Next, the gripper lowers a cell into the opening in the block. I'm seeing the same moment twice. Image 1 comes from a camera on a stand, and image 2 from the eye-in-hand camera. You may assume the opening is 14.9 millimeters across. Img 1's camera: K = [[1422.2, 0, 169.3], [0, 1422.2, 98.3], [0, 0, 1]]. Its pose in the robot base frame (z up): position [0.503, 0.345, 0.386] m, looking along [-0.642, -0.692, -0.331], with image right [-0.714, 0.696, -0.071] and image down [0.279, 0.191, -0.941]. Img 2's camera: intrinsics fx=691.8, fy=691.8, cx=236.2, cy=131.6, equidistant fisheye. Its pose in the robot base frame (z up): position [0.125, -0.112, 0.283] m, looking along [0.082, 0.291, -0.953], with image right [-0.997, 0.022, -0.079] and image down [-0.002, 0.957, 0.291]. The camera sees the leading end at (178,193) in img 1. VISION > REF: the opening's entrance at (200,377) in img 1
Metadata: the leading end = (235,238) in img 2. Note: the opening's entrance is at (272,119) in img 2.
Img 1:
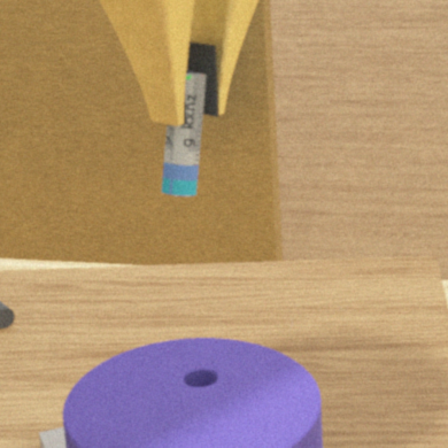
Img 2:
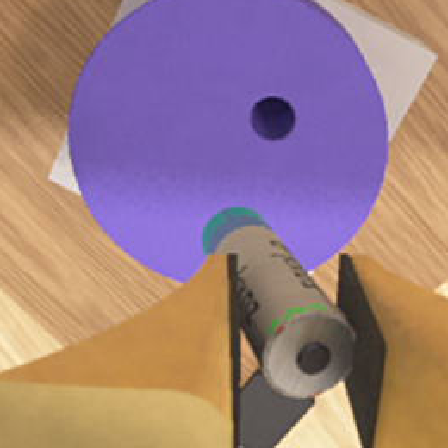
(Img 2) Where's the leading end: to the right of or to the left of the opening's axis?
Left
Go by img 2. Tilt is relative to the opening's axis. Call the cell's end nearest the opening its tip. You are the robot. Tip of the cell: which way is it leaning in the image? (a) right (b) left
b
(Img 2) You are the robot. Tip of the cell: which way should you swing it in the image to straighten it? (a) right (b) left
a
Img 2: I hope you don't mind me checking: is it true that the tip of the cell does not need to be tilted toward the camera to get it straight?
No
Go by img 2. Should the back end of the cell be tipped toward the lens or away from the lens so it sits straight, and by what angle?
Away from the lens, 8°
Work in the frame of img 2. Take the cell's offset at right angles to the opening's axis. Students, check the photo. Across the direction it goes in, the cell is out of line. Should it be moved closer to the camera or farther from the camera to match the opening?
Closer
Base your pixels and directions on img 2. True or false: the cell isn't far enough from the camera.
False
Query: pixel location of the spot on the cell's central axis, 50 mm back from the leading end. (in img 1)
(188,72)
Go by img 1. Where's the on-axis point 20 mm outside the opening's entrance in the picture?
(197,336)
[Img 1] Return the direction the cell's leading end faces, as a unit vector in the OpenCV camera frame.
[-0.08, 0.99, 0.06]
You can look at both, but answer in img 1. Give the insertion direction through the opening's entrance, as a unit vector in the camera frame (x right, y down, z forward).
[0.07, 0.94, 0.33]
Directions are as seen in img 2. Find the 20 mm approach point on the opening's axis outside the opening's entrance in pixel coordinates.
(270,137)
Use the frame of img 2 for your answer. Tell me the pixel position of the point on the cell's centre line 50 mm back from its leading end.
(312,356)
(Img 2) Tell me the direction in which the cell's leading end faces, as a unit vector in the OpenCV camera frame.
[-0.22, -0.19, 0.96]
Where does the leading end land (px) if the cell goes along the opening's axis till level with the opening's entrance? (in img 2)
(257,120)
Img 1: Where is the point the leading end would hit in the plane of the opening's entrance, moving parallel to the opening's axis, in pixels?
(192,382)
